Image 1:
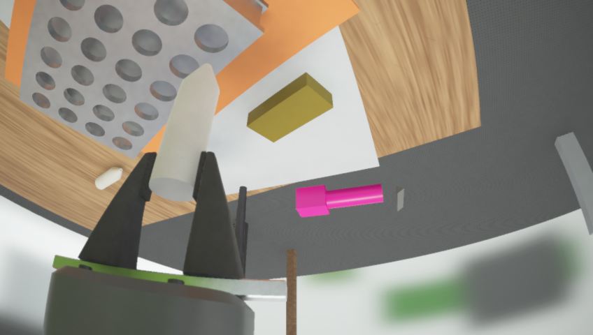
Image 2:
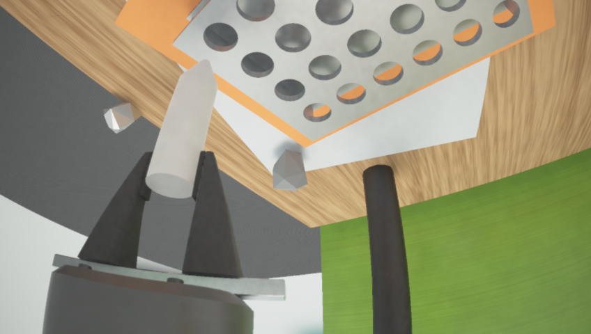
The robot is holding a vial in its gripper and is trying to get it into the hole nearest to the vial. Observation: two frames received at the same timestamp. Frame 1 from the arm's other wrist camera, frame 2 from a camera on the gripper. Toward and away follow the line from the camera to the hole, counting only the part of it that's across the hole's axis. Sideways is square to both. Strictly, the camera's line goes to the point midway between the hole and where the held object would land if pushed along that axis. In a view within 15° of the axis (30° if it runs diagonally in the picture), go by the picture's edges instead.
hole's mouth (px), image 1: (211, 38)
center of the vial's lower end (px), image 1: (207, 67)
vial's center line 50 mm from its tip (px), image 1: (187, 134)
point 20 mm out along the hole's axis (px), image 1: (204, 56)
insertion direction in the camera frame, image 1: [0.00, -0.85, 0.53]
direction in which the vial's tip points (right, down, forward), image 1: [0.00, -0.85, 0.53]
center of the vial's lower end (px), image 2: (205, 62)
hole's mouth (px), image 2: (220, 37)
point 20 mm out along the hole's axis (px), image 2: (214, 55)
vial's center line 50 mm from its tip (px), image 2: (184, 129)
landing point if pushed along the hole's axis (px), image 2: (215, 36)
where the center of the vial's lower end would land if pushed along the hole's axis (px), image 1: (216, 40)
